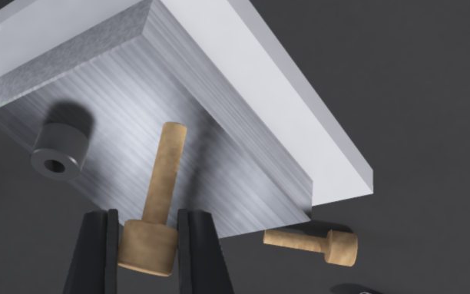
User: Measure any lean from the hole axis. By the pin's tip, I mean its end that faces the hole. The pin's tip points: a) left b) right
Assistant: a
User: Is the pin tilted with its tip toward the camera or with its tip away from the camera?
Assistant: It's tilted 20.2° with its tip toward the camera.
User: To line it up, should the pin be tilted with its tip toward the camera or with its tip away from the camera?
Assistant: Tilt it 20.2° with its tip away from the camera.
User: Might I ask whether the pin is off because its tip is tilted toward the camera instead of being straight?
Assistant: Yes
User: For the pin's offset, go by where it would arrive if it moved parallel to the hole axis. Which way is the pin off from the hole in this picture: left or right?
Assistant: right
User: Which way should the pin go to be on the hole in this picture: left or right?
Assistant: left
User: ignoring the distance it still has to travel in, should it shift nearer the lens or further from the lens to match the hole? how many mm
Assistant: further from the lens, 36 mm
